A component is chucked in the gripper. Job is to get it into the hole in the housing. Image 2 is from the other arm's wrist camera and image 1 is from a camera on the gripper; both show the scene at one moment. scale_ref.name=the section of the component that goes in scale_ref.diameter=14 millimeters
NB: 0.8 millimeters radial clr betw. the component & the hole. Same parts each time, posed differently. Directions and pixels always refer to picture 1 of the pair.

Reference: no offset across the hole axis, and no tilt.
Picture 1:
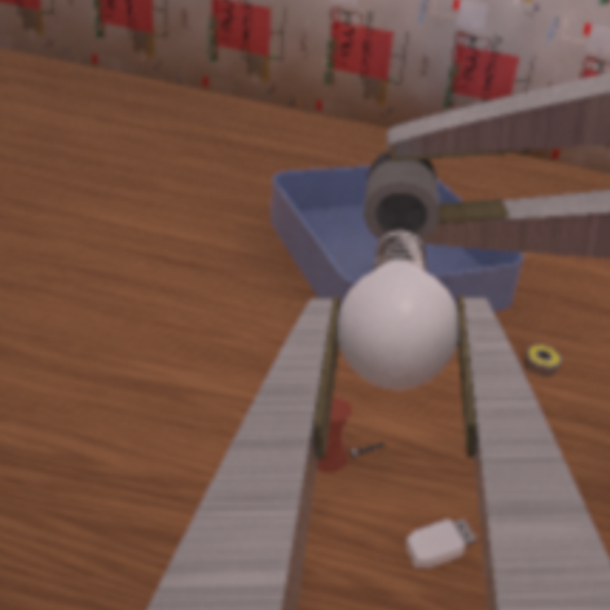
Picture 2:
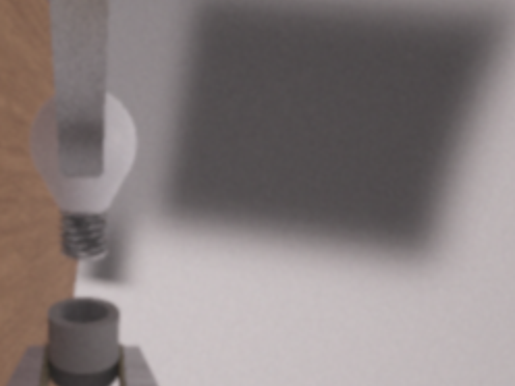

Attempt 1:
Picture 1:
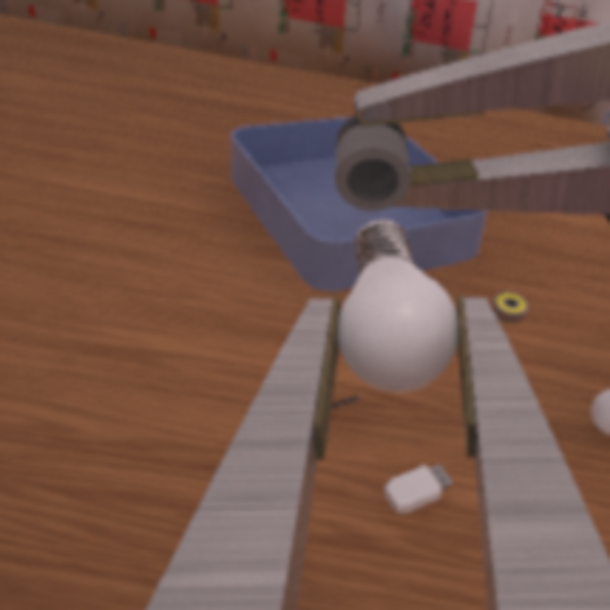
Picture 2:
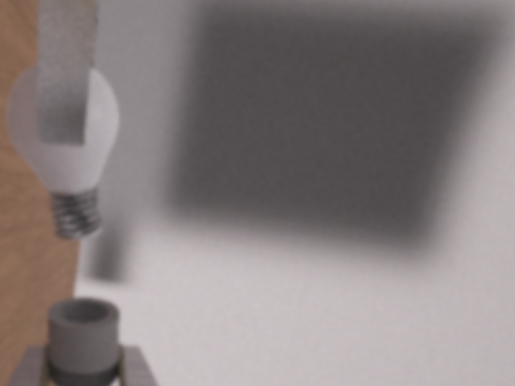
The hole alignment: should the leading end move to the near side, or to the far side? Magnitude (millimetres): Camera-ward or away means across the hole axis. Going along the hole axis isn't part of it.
1.3 mm to the near side
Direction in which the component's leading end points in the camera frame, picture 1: [-0.20, -0.69, 0.69]

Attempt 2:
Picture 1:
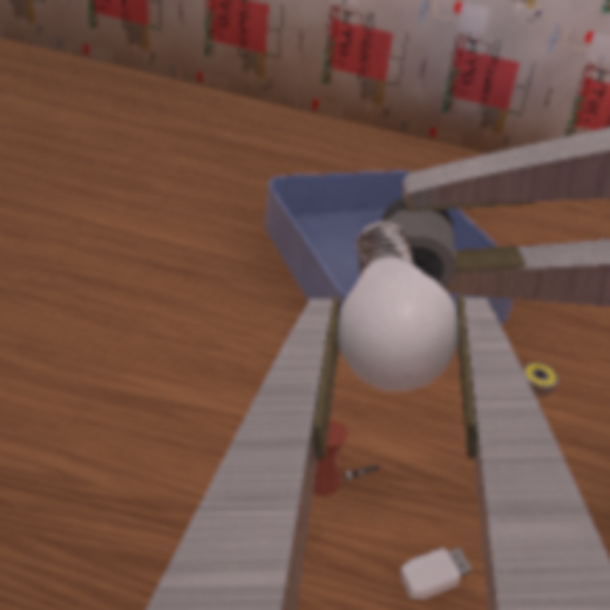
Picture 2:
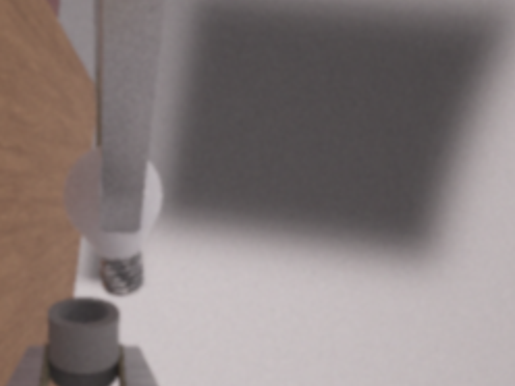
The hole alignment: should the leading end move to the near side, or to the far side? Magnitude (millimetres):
12.6 mm to the far side
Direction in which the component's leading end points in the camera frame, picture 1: [-0.19, -0.66, 0.72]

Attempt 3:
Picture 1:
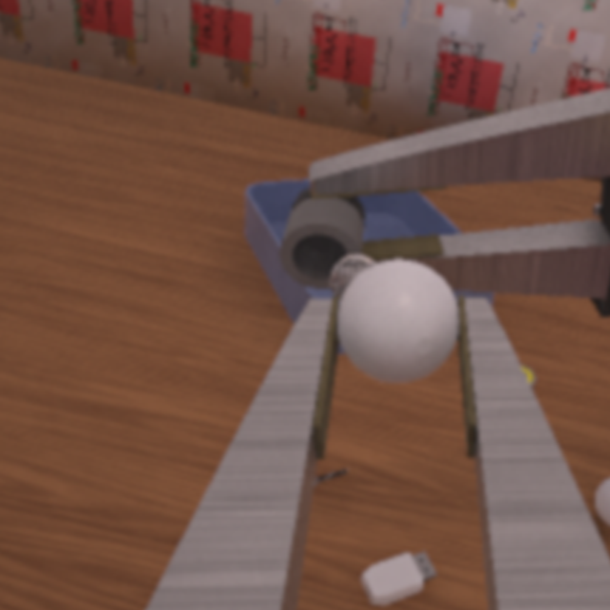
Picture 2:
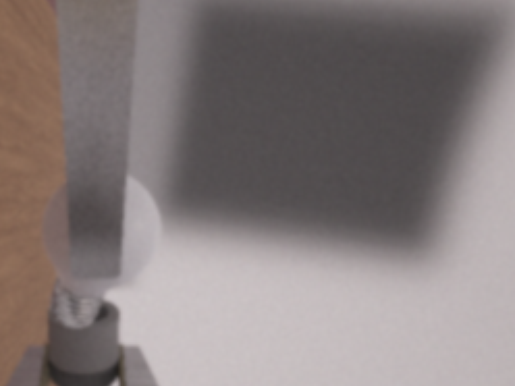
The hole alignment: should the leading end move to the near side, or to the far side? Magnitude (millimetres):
1.1 mm to the near side
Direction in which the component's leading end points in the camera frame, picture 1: [-0.45, -0.27, 0.85]

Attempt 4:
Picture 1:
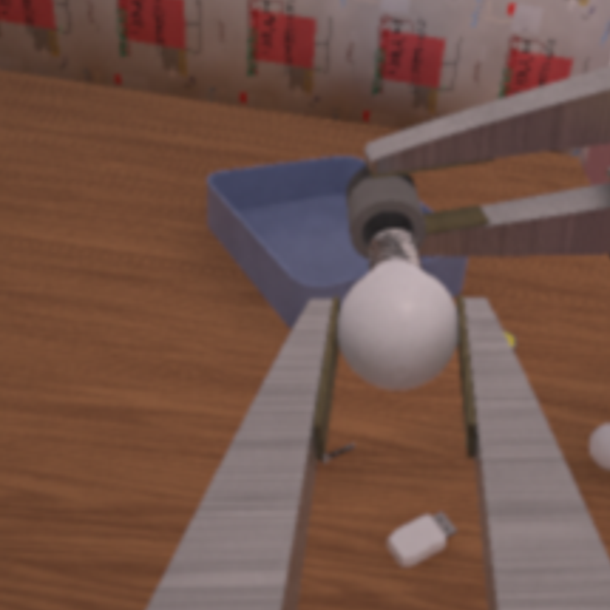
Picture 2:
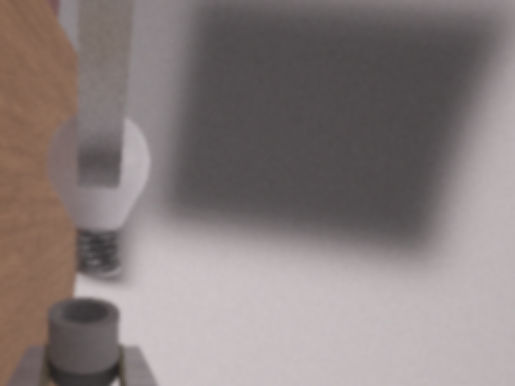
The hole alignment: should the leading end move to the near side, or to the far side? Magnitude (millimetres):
4.0 mm to the far side
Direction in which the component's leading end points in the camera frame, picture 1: [-0.09, -0.57, 0.82]

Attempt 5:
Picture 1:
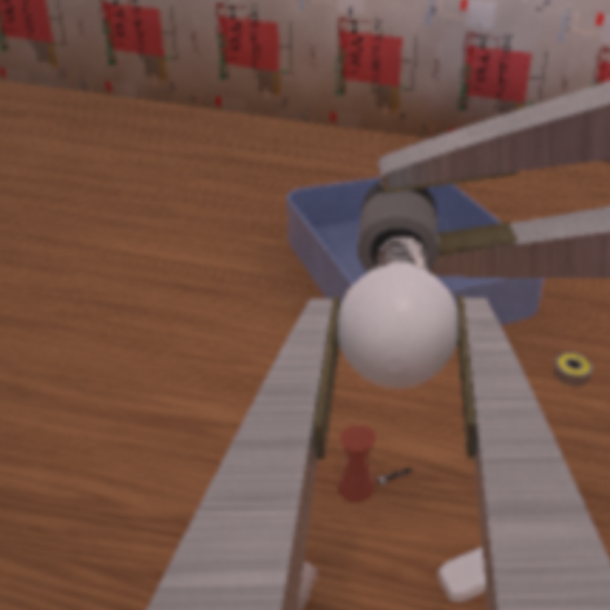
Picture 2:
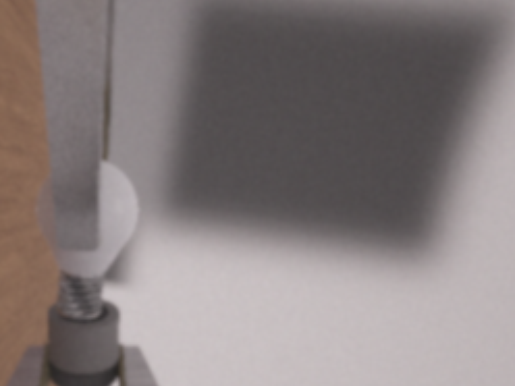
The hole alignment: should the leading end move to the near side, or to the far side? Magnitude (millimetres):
1.3 mm to the near side
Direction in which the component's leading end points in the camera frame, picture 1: [-0.01, -0.47, 0.88]
